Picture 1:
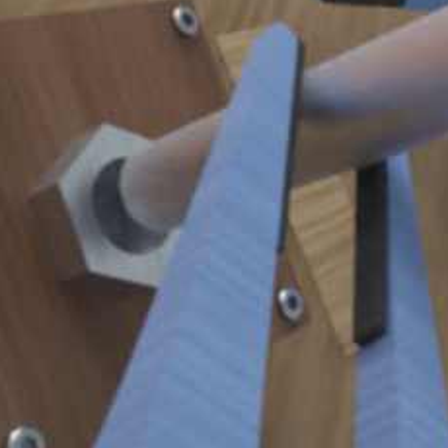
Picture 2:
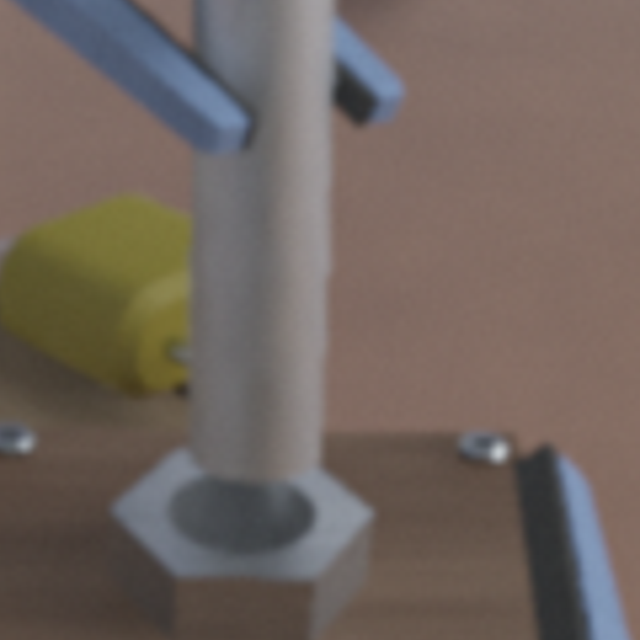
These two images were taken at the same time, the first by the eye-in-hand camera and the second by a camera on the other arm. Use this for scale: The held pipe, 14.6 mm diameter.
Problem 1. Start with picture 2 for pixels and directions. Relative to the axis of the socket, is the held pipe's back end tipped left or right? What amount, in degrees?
Left, 2°

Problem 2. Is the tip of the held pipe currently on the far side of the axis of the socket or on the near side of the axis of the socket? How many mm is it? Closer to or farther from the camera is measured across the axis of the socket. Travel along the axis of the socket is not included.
Far side, 0.2 mm

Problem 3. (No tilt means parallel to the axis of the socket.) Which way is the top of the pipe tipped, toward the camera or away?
away

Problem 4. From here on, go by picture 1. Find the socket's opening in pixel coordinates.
(134, 205)

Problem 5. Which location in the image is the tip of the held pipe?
(159, 187)

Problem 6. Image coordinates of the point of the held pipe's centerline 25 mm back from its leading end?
(251, 151)

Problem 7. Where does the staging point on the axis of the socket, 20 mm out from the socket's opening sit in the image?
(212, 172)

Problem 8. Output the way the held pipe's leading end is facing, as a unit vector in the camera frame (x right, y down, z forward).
[-0.65, 0.30, 0.70]

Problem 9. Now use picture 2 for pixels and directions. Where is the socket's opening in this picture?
(241, 511)

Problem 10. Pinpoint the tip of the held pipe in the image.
(254, 454)

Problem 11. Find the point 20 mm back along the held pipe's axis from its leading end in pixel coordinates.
(258, 284)

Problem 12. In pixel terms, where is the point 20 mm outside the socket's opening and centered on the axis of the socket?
(249, 356)

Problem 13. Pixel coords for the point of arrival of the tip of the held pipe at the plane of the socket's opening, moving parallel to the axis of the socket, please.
(251, 510)

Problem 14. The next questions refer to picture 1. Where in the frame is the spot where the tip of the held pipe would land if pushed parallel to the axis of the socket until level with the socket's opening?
(131, 199)

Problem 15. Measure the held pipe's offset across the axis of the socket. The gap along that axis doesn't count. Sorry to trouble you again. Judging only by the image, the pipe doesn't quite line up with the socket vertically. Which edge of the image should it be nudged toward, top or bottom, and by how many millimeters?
Bottom, 1.1 mm

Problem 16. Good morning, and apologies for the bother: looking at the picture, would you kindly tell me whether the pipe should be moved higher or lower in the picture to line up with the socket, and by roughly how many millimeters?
Lower, by 1.1 mm
